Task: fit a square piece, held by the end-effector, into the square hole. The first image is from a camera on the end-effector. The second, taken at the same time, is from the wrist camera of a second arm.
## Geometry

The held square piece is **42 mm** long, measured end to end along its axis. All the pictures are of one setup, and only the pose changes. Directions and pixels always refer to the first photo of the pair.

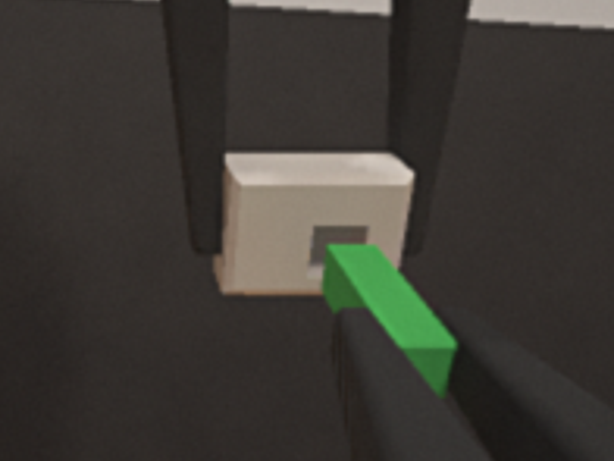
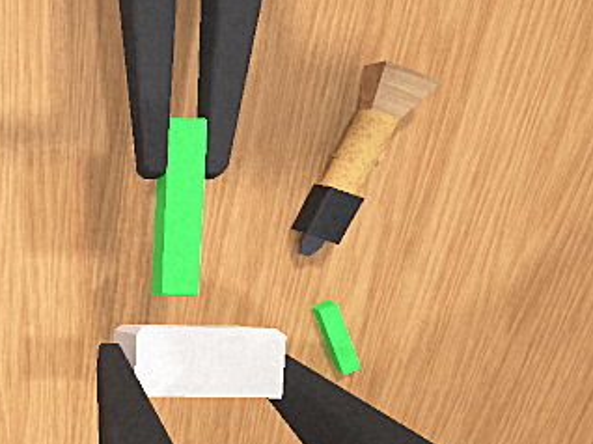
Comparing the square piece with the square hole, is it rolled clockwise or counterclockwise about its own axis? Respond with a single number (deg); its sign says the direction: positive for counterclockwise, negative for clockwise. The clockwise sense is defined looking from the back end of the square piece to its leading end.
0
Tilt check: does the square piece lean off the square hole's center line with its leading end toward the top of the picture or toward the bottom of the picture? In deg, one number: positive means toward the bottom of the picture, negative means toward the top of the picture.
0
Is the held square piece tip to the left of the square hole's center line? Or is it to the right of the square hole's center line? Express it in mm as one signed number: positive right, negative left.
0.0
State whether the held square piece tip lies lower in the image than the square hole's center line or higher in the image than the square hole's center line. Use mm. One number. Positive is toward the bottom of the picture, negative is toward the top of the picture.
0.0

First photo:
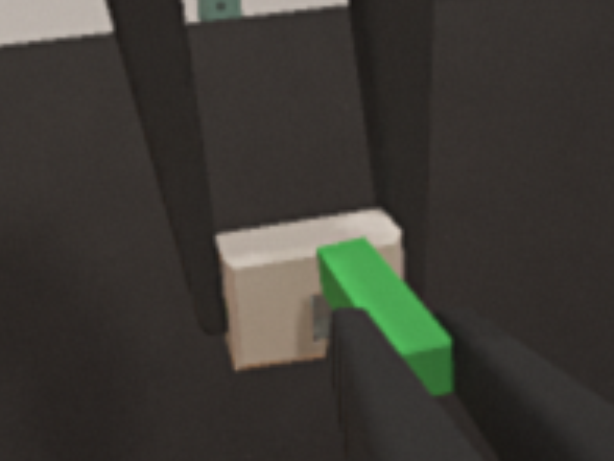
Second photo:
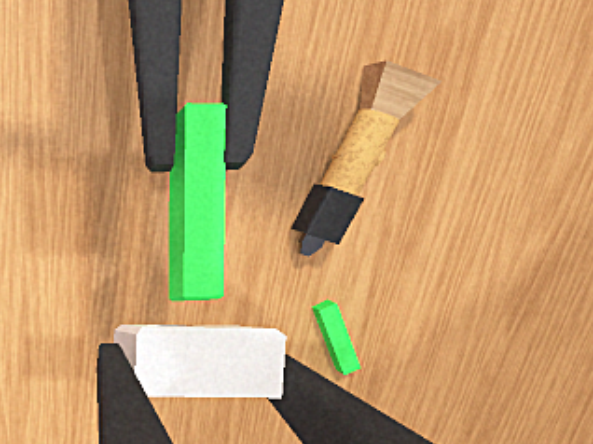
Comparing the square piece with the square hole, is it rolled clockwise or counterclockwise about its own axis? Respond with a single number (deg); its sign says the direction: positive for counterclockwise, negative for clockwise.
4
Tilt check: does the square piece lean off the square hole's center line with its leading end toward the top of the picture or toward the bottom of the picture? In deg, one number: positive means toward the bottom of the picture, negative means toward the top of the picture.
-2
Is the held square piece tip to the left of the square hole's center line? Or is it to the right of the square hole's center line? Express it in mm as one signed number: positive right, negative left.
-2.8
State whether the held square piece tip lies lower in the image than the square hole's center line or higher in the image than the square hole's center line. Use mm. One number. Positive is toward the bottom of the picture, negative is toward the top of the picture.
-13.5

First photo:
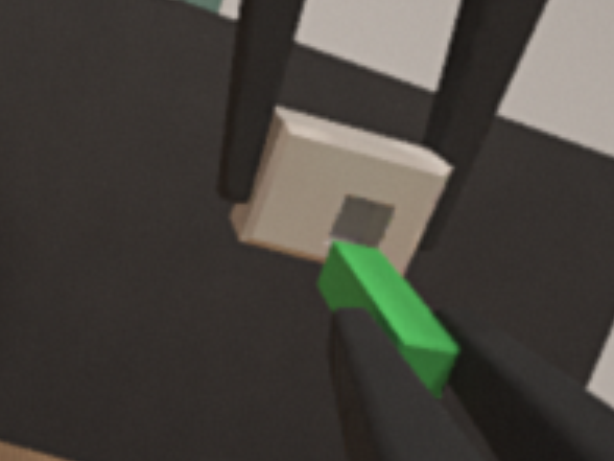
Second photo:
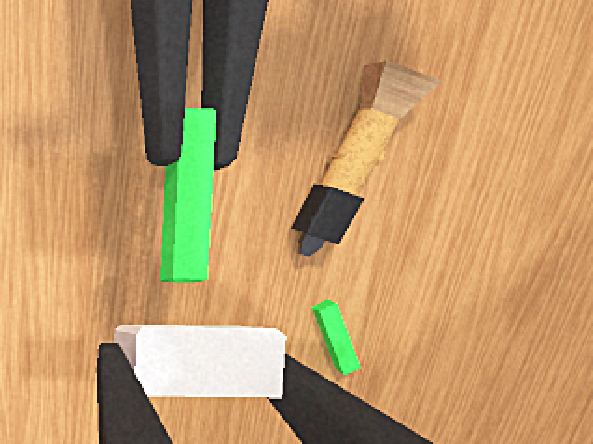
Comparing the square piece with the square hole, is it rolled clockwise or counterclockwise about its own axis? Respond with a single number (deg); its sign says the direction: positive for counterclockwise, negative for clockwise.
4
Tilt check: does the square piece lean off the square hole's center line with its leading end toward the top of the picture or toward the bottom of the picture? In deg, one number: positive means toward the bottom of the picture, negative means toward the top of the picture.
0
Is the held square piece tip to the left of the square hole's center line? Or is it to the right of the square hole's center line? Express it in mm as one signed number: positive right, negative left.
-5.1
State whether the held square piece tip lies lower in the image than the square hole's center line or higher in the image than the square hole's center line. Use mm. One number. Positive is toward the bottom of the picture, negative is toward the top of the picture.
4.0

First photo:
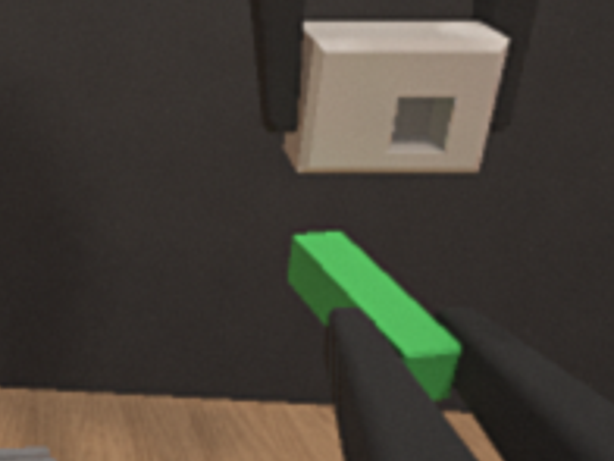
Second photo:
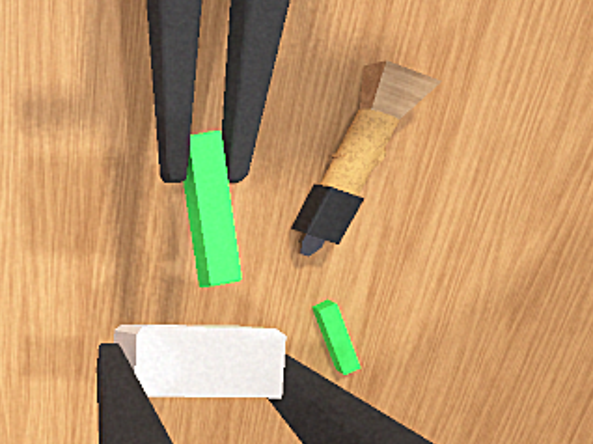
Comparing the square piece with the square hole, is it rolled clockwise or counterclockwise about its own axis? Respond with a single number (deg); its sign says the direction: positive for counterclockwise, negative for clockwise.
0
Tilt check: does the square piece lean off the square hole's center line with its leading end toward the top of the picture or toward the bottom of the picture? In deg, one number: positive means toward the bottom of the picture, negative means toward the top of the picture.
0
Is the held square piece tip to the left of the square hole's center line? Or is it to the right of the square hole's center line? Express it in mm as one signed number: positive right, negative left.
-19.9
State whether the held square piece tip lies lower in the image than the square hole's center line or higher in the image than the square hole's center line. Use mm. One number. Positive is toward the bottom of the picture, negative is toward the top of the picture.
20.7

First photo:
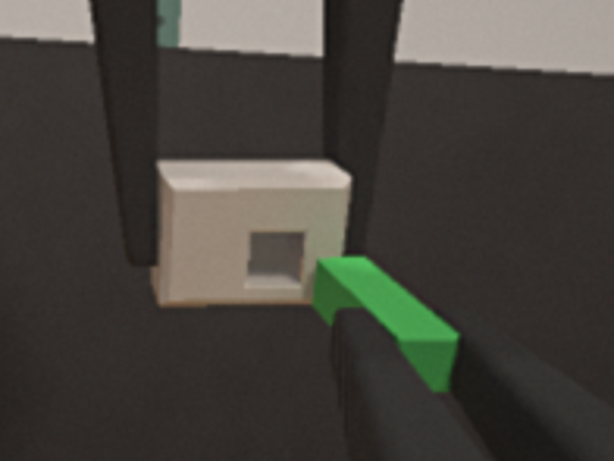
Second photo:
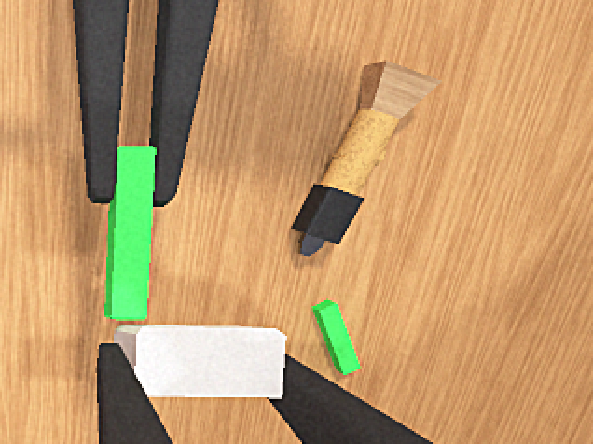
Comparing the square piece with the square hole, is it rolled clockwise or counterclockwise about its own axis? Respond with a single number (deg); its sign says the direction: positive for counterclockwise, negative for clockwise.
0
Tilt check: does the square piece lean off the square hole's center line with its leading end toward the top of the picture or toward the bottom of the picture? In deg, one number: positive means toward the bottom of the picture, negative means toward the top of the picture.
2
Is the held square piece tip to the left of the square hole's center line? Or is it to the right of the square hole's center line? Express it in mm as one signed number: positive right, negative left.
11.5
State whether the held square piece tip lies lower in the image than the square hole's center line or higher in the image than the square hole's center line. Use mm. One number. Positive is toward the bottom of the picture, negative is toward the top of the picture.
3.8
